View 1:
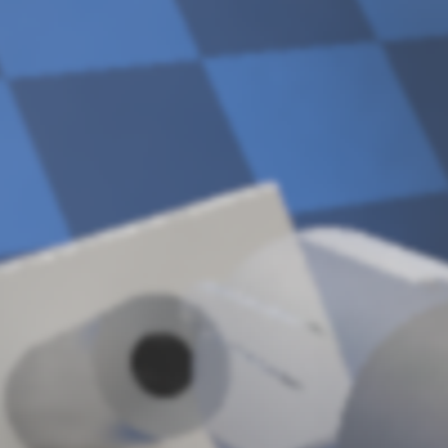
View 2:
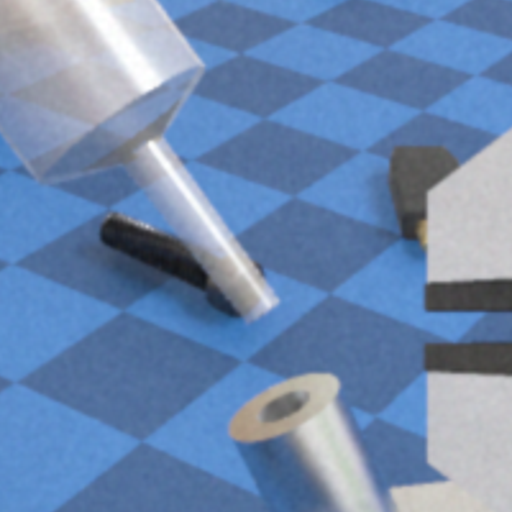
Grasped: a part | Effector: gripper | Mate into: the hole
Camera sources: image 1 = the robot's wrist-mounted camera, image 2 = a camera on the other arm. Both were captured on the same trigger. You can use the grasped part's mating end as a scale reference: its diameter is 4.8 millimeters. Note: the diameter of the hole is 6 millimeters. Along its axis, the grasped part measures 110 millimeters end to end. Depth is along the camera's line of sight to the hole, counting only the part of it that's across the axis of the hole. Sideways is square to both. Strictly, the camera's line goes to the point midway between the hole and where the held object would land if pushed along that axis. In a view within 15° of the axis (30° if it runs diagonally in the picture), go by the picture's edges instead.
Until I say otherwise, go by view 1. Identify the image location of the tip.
(202, 305)
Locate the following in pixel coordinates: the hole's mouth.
(163, 365)
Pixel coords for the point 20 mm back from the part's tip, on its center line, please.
(305, 356)
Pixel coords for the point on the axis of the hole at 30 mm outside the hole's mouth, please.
(311, 305)
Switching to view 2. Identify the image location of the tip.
(263, 312)
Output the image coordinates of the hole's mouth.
(283, 406)
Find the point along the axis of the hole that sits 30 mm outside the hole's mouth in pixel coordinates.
(157, 149)
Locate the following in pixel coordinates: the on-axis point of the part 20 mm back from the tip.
(142, 150)
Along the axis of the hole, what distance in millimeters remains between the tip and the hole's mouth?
11.1 mm
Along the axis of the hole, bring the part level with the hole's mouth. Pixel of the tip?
(308, 404)
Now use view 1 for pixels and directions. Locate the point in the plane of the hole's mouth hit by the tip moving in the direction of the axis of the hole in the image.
(153, 327)
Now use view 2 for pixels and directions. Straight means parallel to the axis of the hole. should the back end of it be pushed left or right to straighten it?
right
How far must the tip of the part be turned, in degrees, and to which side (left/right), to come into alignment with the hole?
11.0 degrees, left
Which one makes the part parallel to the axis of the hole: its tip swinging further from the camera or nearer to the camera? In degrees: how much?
17.8° further
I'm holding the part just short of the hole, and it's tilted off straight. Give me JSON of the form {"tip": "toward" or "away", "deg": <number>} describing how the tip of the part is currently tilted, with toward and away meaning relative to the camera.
{"tip": "toward", "deg": 17.8}
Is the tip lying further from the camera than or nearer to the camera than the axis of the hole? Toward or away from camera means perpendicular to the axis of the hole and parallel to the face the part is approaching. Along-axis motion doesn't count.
Nearer
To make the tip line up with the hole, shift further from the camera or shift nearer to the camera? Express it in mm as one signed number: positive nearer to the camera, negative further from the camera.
-2.4
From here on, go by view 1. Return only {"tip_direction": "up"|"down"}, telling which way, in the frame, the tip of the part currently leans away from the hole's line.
{"tip_direction": "up"}
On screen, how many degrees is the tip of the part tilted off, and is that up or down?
19.0°, up
